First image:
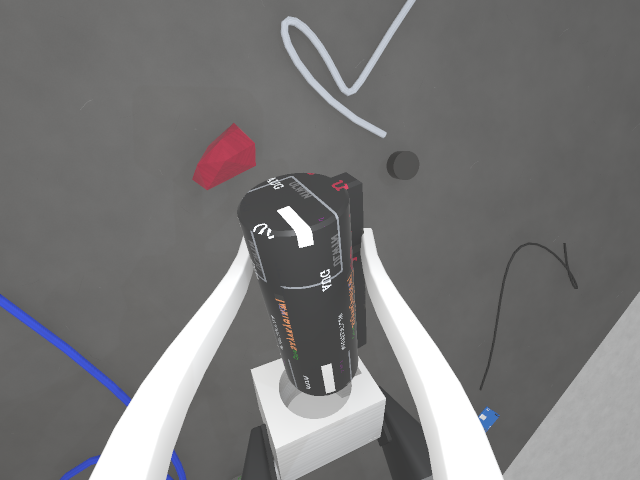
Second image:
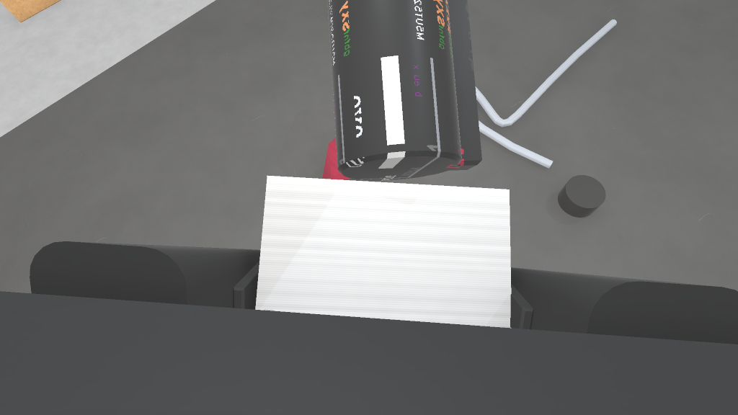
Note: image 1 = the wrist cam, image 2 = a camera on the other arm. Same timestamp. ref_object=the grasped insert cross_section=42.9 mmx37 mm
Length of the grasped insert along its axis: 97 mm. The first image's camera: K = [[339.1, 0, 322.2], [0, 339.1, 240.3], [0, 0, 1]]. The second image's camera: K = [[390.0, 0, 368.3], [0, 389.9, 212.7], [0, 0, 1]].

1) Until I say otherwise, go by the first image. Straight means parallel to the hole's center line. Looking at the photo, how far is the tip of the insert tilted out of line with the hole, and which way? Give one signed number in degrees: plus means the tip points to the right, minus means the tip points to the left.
5°
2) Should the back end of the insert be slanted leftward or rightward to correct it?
It should be slanted rightward.
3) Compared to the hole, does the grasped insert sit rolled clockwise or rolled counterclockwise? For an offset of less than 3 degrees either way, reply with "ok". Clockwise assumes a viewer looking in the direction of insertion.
counterclockwise
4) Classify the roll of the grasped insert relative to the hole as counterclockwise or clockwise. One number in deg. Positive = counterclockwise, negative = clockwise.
6
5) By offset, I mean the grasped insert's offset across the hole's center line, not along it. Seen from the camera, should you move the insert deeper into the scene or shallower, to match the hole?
Shallower
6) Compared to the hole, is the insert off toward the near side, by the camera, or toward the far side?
Toward the far side, 5 mm.
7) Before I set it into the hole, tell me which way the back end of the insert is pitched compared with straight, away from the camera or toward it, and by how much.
Toward the camera by 6°
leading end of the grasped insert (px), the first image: [321, 361]
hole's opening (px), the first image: [315, 383]
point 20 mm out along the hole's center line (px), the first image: [313, 357]
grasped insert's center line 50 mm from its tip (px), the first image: [309, 295]
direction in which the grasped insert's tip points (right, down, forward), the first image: [0.10, 0.77, 0.63]
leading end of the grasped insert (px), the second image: [399, 170]
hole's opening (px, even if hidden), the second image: [381, 201]
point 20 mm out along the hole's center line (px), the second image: [383, 134]
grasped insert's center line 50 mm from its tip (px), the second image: [387, 11]
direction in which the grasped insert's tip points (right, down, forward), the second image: [0.07, 0.99, -0.08]
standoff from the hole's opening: 11 mm
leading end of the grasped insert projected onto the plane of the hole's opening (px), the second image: [398, 204]
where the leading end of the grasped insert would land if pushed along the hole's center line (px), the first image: [322, 374]
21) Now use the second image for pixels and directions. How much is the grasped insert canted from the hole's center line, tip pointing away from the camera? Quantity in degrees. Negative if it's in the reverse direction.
5
